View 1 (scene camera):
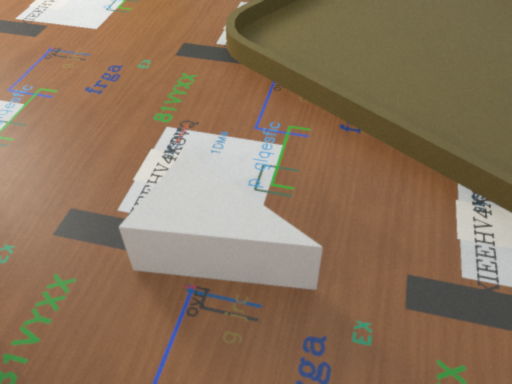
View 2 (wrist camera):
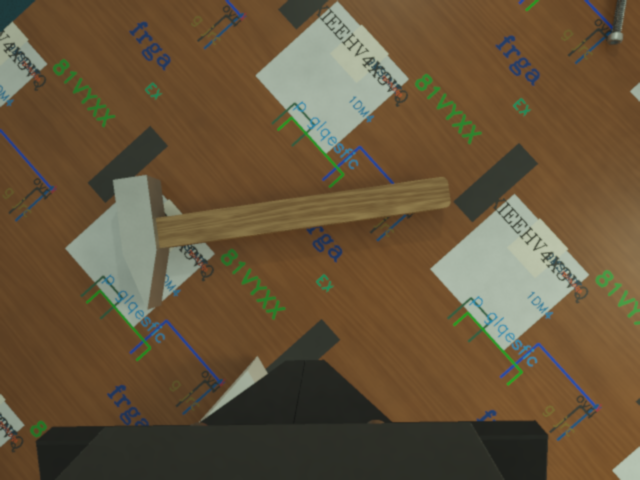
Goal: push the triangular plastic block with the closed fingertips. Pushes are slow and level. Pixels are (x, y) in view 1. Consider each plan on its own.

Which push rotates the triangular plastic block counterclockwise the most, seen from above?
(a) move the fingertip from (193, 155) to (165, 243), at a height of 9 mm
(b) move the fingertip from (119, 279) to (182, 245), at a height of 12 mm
(a)

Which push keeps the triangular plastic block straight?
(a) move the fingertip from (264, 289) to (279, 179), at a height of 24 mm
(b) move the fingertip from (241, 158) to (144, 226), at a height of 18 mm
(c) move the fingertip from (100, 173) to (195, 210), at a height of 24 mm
(c)

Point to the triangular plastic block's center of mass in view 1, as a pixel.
(209, 227)

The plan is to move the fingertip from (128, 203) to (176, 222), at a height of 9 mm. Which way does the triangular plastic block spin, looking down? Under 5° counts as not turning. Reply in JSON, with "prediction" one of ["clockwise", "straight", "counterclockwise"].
{"prediction": "straight"}

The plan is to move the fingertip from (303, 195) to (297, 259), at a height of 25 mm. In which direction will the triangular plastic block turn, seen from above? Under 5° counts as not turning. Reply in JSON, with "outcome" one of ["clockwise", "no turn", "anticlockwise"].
{"outcome": "clockwise"}

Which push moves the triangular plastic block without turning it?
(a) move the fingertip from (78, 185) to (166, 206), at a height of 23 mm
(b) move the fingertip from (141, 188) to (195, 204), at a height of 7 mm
(a)

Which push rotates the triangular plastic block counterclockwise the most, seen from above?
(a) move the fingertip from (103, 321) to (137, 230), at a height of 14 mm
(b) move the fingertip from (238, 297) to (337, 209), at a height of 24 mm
(b)
